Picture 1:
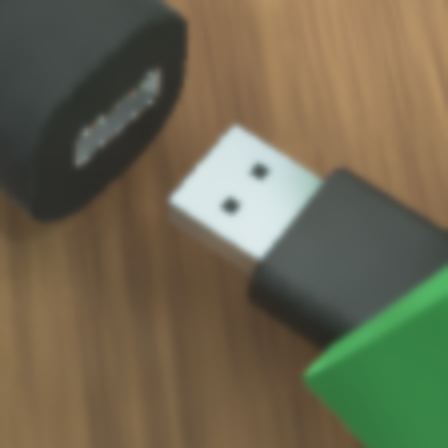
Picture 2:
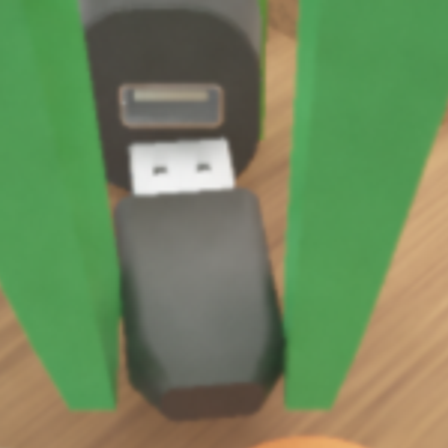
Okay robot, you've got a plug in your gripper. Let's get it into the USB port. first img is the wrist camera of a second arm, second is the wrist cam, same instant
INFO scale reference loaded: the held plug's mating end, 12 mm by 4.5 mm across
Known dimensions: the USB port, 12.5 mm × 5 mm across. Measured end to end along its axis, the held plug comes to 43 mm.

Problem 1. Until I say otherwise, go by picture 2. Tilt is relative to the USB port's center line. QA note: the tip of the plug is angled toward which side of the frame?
Left
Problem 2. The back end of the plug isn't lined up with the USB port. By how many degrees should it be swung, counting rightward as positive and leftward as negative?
-6°
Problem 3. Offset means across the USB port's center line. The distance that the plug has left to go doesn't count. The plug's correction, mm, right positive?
-1.3 mm
